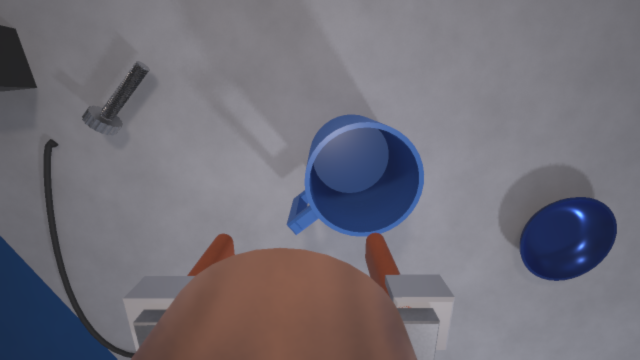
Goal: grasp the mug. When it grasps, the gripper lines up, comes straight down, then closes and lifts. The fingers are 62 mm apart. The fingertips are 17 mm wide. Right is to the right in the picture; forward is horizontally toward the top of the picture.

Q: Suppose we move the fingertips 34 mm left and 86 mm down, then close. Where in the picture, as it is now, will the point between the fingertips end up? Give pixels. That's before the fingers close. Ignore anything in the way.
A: [263, 191]

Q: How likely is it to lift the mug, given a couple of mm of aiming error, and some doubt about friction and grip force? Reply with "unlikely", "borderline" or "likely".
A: unlikely

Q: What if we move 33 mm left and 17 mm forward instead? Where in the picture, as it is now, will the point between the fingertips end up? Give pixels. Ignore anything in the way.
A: [227, 216]

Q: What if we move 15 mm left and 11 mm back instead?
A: [269, 269]

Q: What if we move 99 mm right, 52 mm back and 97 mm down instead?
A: [422, 242]

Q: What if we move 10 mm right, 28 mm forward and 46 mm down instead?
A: [321, 168]
